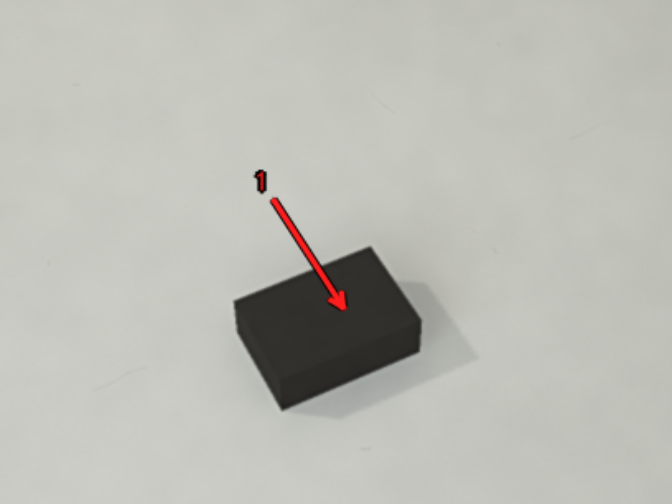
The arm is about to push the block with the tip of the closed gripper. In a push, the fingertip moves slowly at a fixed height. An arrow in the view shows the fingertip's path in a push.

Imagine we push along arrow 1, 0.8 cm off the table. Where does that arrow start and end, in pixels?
From [274, 200] to [343, 307]

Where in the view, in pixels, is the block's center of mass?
[327, 326]

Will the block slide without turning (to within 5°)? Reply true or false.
false
